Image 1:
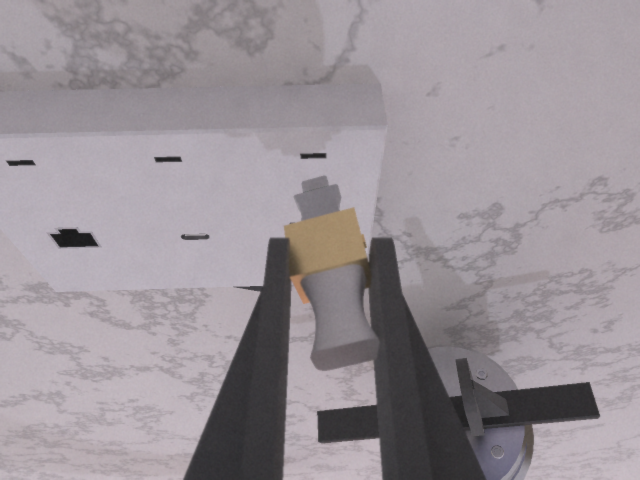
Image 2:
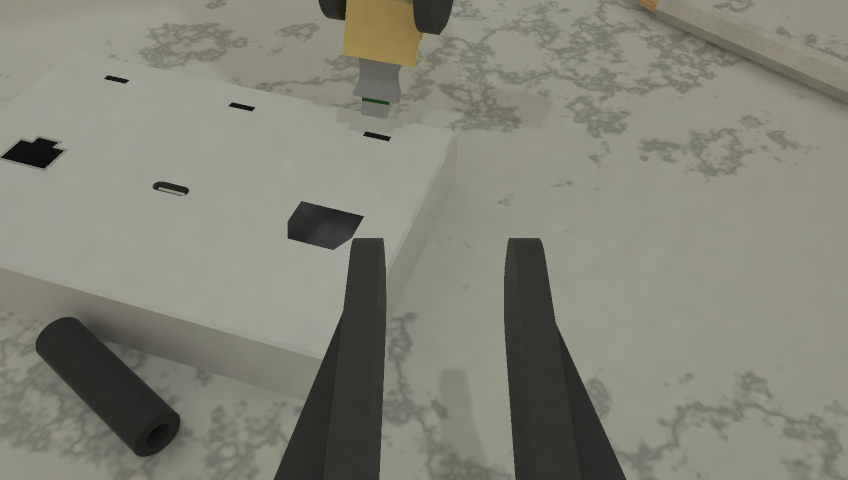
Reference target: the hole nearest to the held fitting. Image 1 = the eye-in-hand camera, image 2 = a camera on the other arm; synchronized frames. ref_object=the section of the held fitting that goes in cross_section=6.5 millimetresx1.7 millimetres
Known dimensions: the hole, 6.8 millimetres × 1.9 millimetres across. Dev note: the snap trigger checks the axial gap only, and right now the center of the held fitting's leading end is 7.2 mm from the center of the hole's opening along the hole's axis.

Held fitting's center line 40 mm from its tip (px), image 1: (340, 315)
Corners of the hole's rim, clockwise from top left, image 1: (300, 153), (326, 152), (326, 158), (300, 158)
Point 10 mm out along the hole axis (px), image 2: (375, 102)
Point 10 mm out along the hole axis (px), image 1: (314, 185)
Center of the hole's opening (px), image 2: (377, 136)
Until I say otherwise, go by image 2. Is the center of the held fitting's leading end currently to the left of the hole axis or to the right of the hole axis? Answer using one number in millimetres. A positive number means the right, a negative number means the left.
0
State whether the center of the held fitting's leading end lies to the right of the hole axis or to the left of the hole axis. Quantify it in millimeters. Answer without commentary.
0 mm
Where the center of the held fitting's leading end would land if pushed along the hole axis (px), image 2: (375, 139)
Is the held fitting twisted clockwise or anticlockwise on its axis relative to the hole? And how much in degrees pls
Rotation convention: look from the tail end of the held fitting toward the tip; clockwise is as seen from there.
Anticlockwise, 13.0 degrees
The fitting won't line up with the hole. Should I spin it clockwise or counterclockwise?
Spin it 13.0° clockwise.
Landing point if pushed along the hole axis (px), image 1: (313, 159)
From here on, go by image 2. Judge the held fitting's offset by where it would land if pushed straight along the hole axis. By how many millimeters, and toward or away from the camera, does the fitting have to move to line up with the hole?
1 mm away from the camera.
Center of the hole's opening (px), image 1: (313, 155)
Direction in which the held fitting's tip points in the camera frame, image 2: [-0.15, 0.74, 0.66]
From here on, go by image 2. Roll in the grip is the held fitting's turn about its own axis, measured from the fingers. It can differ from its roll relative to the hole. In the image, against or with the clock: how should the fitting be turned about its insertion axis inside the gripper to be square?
with the clock
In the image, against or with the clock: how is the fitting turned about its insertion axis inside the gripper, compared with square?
against the clock
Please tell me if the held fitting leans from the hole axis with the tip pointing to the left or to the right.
Left
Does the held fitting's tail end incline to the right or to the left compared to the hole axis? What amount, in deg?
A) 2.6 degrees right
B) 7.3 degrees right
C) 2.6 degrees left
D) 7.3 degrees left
B
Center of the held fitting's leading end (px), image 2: (374, 115)
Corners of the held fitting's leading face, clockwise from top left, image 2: (362, 111), (386, 115), (386, 119), (362, 115)
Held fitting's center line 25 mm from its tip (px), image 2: (385, 18)
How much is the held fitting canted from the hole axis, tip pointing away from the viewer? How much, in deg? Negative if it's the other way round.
-2.7
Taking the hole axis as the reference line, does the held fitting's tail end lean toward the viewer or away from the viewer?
Away
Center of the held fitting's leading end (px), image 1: (314, 180)
